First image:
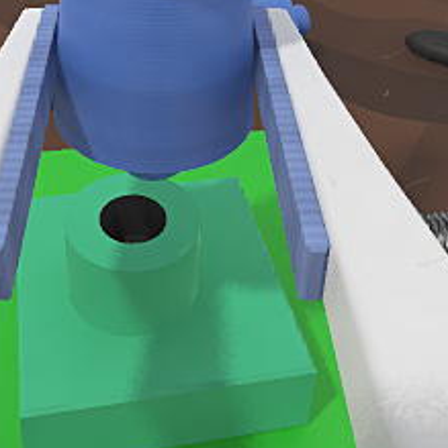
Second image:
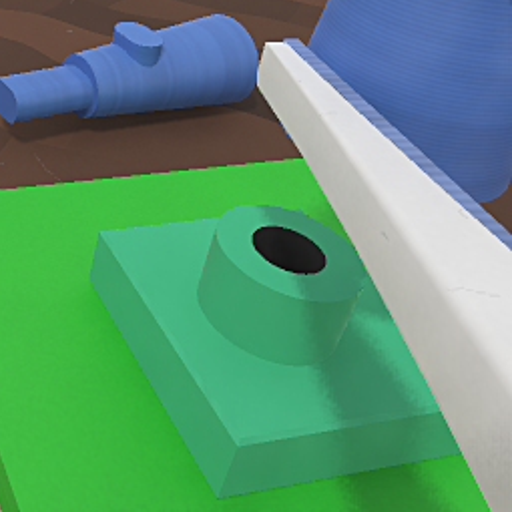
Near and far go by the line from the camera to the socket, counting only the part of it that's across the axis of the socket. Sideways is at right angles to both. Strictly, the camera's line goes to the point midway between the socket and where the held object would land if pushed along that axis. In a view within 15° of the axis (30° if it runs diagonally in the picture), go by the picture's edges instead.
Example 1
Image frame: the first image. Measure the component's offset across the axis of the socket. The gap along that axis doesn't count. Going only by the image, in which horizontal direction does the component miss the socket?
Rightward
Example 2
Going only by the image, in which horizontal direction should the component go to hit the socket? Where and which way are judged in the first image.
Leftward
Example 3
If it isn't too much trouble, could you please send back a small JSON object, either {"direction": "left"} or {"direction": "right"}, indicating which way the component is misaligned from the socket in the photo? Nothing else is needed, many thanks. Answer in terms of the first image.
{"direction": "right"}
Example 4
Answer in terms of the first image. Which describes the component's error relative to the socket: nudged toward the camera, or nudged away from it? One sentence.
It's nudged toward the camera.
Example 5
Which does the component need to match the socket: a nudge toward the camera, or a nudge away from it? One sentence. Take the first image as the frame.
It needs a nudge away from the camera.
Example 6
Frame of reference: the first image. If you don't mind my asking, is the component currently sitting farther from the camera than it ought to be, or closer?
closer
